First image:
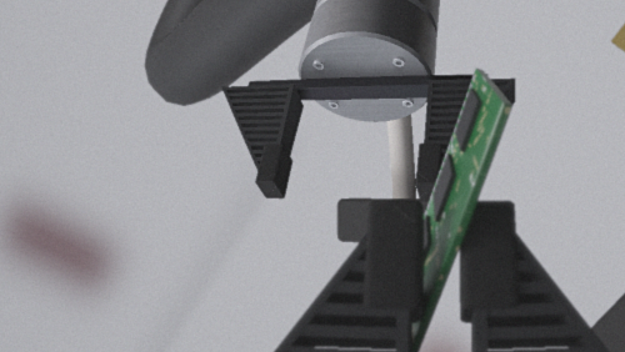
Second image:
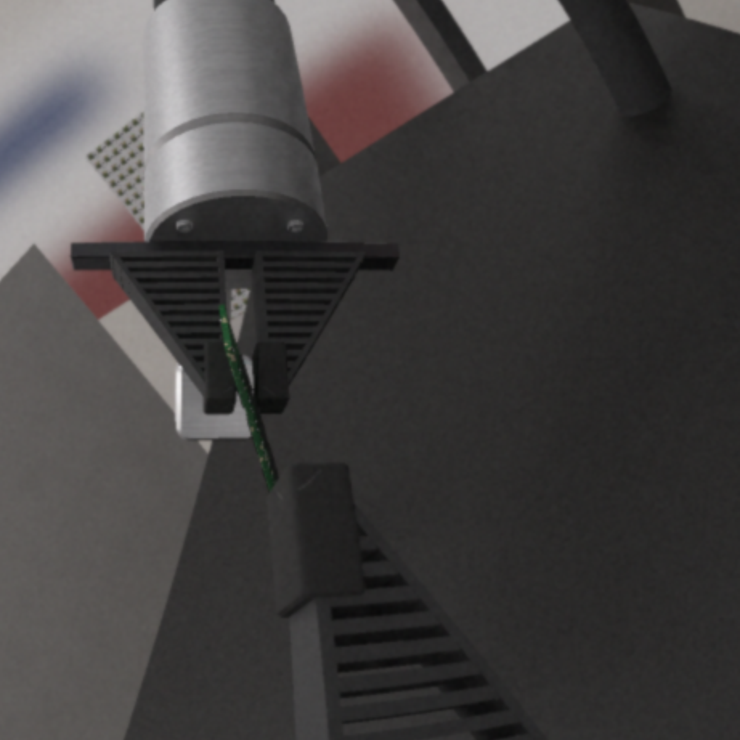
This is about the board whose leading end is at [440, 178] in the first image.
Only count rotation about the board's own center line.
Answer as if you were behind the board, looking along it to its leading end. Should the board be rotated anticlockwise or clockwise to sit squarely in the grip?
anticlockwise

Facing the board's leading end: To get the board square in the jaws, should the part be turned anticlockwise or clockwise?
clockwise
